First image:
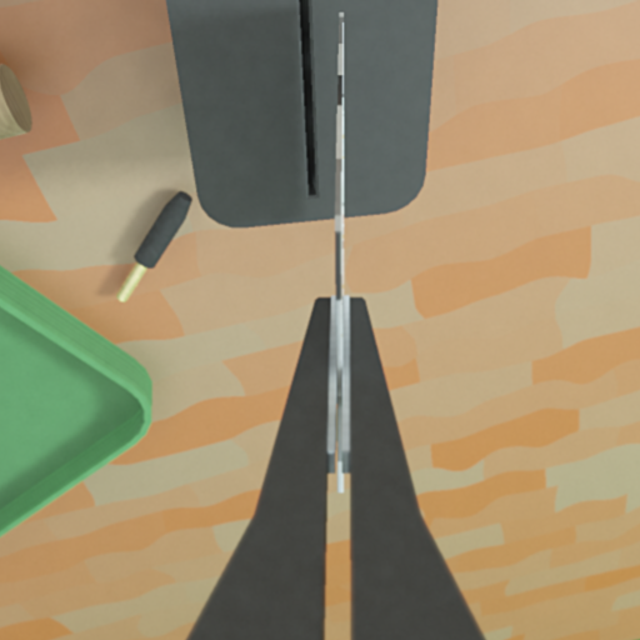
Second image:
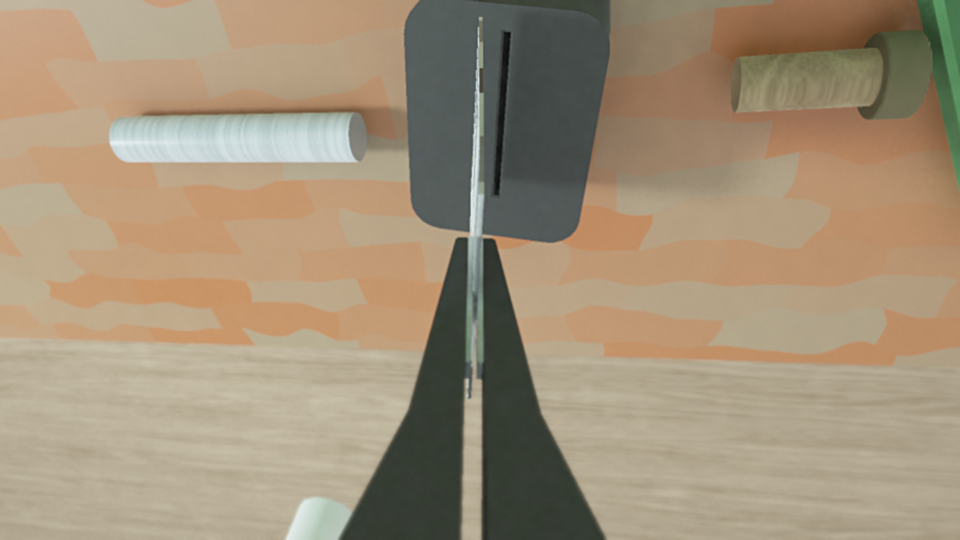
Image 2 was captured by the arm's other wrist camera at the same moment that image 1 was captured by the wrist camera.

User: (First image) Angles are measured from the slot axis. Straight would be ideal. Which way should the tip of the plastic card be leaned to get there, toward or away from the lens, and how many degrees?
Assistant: Toward the lens, 3°
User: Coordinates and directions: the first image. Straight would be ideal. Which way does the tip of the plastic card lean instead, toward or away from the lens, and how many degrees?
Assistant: Away from the lens, 3°
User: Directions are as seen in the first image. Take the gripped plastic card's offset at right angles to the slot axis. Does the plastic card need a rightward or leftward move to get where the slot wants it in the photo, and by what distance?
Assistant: Leftward, 4.9 mm
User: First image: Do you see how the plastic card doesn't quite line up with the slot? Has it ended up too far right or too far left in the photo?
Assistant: It's ended up too far right.
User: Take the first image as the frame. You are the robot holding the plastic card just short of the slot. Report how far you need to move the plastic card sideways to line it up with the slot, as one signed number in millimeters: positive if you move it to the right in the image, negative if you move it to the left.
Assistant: -4.9 mm
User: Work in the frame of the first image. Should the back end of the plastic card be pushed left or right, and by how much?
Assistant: Right, 9°
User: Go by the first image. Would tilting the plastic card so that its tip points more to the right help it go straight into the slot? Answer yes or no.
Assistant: no
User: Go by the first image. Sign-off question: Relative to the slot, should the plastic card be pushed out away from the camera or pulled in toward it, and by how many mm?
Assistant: In toward the camera, 8.0 mm
